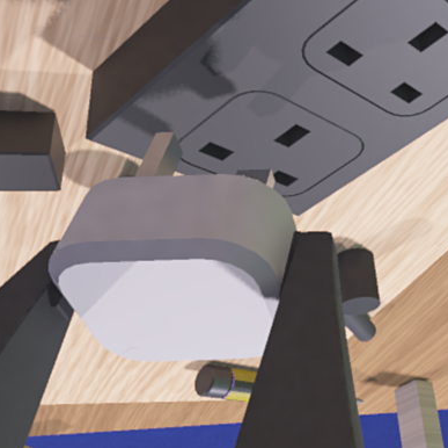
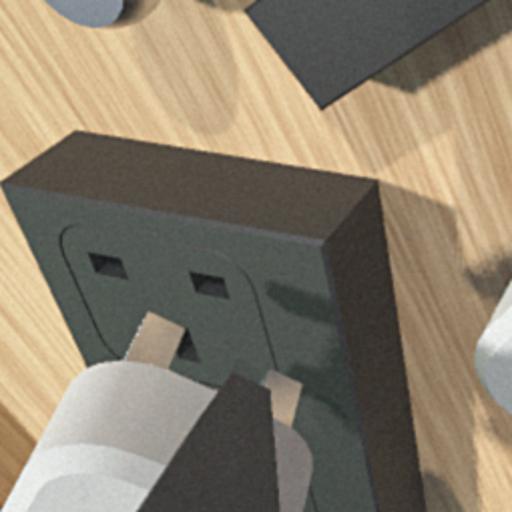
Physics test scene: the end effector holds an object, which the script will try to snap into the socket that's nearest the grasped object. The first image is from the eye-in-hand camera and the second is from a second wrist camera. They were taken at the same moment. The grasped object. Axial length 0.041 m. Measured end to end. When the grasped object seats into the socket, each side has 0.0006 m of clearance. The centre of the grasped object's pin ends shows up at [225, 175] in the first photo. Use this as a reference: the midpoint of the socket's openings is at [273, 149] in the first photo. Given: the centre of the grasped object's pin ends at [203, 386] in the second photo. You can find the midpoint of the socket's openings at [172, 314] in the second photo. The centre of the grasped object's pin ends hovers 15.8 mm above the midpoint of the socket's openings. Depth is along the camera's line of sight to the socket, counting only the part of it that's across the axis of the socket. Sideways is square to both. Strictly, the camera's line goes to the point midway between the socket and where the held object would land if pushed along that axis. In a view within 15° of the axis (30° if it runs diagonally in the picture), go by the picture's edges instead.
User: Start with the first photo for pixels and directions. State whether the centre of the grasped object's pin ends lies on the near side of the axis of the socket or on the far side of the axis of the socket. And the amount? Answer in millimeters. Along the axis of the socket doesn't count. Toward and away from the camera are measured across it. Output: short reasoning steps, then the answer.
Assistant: The first photo: leading end at [225, 175], socket at [273, 149]
The second photo: leading end at [203, 386], socket at [172, 314]
Let g be the gap along the axis, d the offset away from the first photo's camera, and s the offset to the right in the first photo
s ≈ -11.9 mm
In the first photo it looks 5.8 mm out along the axis: 0.8 g + 0.6 d + 0.02 s = 5.8
In the second photo it looks 12.3 mm across the axis (right is positive): -0.99 d - 0.1 s = 12.3
Solving: g = 16.0 mm, d = -11.2 mm
So: 11.2 mm to the near side
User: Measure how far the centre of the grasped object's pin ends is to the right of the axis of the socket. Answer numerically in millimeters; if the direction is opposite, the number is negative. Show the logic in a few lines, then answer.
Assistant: Leading end at [225, 175], socket at [273, 149]
Gap along the axis ≈ 15.8 mm
Pushed straight in, it lands at [224, 124]
Its miss has a component of 47.9 px left
Scale that way ≈ 4.03 px/mm
Offset = 47.9 / 4.03 = 11.9 mm
So: -11.9
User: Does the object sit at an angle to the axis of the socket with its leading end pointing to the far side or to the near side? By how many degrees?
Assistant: 11° to the far side
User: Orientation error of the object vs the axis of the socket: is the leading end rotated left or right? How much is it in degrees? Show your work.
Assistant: Leading end at [225, 175]
30 mm back along its center line: [190, 272]
If it were straight, that would be at [227, 286]
The difference has a component of 35.4 px left
At about 5.03 px/mm, that's 35.4 / 5.03 = 7.0 mm
Its back end leans asin(7.0 / 30) = 13° that way, so its leading end points right
So: 13° right
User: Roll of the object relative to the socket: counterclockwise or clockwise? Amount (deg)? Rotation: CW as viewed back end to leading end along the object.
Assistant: 37° clockwise
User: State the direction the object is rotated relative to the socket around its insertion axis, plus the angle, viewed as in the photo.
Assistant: clockwise, 37°
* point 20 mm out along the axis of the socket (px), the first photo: [277, 211]
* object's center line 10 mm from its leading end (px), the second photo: [188, 424]
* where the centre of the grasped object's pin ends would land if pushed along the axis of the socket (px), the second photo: [247, 334]
